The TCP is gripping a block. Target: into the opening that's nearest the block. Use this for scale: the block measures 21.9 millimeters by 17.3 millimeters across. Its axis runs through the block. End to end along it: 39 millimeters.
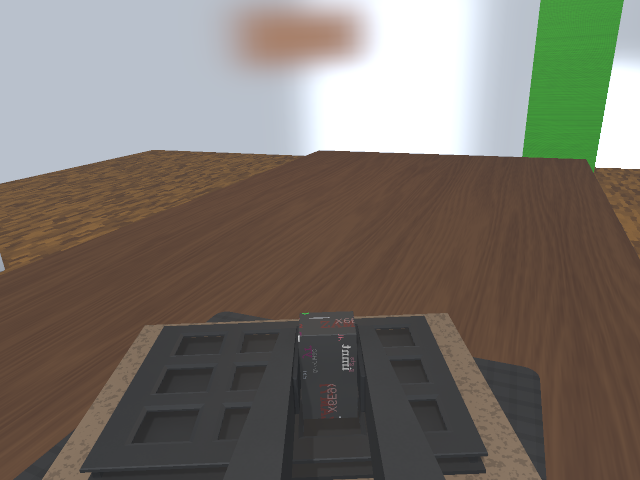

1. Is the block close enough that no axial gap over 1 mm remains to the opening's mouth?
No
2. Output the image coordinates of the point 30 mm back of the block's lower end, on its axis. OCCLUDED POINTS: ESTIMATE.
(327, 342)
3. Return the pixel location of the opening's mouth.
(331, 416)
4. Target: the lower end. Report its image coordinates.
(329, 404)
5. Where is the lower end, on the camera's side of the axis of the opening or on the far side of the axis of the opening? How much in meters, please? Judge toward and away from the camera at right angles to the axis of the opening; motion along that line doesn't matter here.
Far side, 0.0022 m
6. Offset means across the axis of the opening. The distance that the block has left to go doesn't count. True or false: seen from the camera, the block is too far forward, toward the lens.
False
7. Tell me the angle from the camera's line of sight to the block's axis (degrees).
49.8 degrees
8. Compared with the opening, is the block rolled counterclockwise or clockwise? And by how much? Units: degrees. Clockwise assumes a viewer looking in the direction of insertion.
Clockwise, 0.6 degrees
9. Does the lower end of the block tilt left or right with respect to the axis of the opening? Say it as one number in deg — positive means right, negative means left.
0.0
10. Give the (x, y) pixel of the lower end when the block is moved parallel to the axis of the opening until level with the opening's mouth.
(330, 412)
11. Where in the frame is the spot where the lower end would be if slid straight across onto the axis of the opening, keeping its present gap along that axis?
(331, 407)
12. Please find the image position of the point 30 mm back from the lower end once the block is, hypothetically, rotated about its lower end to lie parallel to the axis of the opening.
(327, 342)
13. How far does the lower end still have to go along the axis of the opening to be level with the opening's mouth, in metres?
0.0046 m
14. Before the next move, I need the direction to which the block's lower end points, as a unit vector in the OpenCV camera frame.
[0.04, 0.94, 0.35]
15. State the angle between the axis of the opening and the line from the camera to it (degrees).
48.4 degrees
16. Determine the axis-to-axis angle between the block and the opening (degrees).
0.0 degrees
